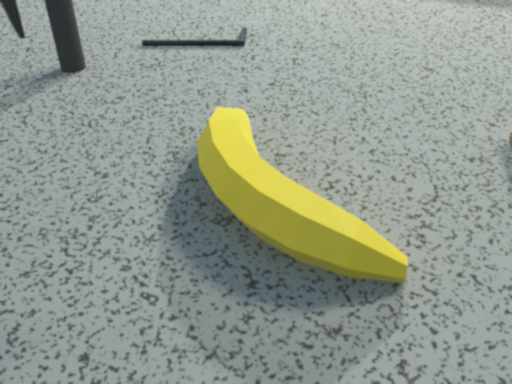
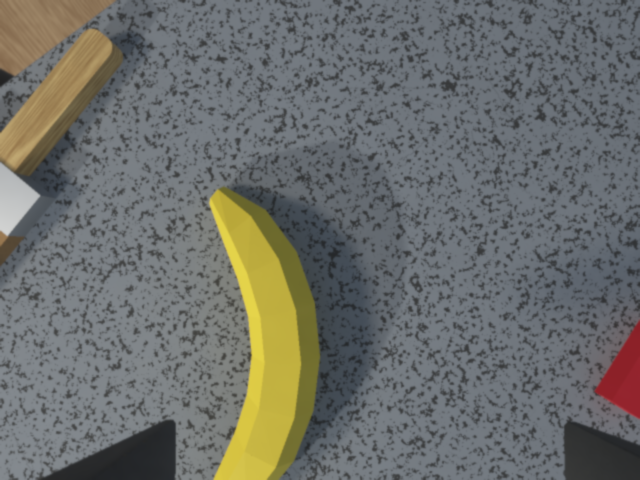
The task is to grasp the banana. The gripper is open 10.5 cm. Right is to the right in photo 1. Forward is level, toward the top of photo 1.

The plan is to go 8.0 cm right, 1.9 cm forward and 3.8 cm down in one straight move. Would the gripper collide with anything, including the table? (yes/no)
no
